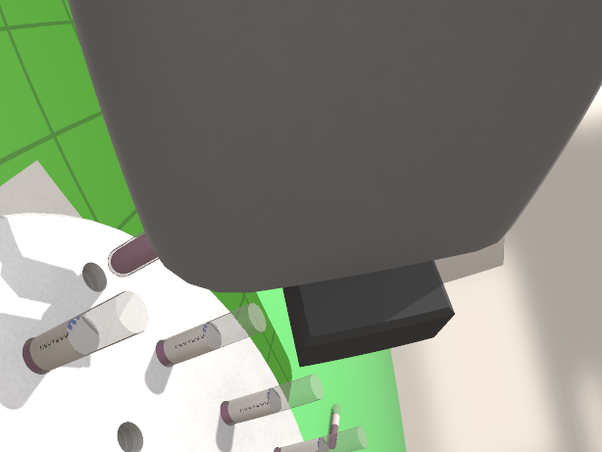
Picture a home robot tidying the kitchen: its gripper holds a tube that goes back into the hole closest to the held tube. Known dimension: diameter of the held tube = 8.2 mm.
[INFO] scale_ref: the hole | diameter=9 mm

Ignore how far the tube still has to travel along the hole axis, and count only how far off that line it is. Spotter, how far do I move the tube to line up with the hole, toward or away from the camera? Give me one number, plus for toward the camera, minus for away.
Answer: +1 mm
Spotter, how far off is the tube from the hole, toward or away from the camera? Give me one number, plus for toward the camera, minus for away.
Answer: -1 mm
